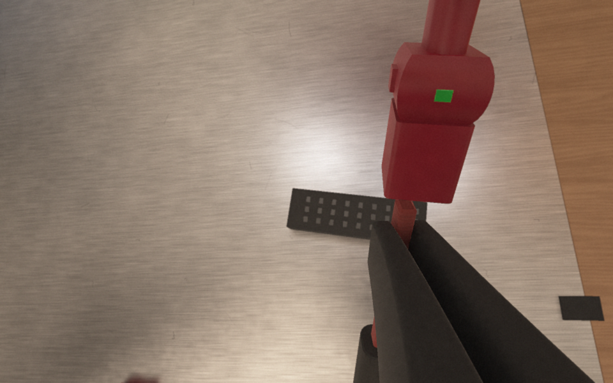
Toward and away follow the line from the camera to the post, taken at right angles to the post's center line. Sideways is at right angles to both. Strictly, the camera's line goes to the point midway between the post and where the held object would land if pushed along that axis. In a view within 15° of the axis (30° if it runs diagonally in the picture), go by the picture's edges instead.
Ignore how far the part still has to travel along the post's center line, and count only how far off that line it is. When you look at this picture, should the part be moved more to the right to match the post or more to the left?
left
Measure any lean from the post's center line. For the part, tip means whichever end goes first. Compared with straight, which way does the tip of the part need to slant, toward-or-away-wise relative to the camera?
Away from the camera
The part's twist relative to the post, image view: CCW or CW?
CW
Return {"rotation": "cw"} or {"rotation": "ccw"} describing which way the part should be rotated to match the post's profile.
{"rotation": "ccw"}
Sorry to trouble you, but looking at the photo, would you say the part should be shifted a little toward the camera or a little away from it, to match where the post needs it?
away
